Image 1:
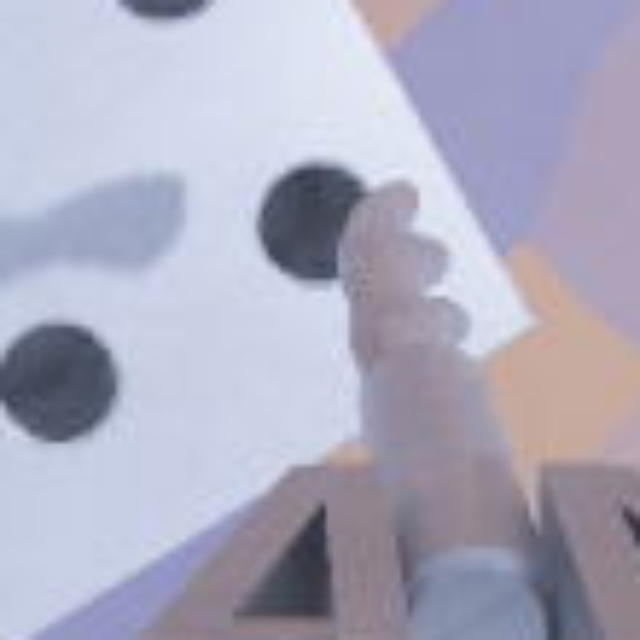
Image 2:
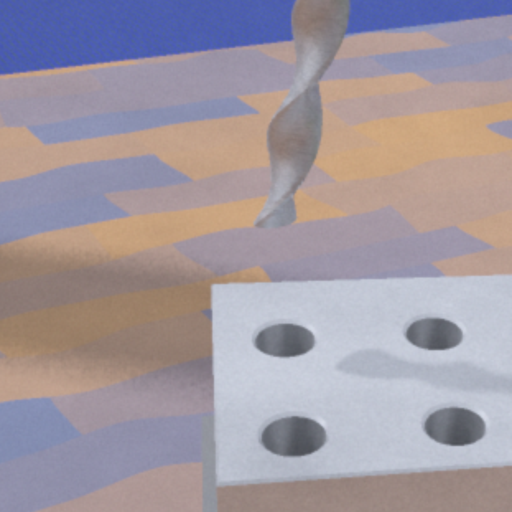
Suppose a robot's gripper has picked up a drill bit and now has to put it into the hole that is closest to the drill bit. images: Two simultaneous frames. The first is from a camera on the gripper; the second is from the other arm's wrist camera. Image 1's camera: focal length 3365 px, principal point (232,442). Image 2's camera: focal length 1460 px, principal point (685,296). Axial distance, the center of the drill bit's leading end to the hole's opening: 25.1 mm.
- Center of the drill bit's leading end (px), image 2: (275,220)
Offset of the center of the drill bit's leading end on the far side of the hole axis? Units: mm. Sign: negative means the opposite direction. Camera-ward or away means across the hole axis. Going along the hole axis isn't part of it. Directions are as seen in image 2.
-2
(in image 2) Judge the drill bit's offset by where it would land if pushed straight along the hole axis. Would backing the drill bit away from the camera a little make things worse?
No
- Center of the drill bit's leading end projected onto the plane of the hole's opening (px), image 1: (322,195)
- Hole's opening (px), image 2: (285,337)
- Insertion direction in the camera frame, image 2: [-0.14, 0.82, 0.55]
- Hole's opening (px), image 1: (318,224)
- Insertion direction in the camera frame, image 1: [-0.17, -0.17, 0.97]
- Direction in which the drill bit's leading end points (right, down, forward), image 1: [0.00, -0.26, 0.97]
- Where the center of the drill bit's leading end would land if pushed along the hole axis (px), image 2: (276,344)
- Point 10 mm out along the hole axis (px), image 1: (342,238)
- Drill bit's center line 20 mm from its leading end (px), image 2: (298,113)
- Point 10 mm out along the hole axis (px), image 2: (285,290)
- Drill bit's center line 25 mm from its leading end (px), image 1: (402,298)
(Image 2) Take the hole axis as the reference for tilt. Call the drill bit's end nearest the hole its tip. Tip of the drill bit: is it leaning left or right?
Left.
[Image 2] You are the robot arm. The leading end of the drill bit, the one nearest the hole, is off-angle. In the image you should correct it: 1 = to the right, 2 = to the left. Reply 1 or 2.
1
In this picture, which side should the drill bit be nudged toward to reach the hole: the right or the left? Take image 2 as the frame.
It should be nudged toward the right.
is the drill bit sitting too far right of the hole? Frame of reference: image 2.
no
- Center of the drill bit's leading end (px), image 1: (386,228)
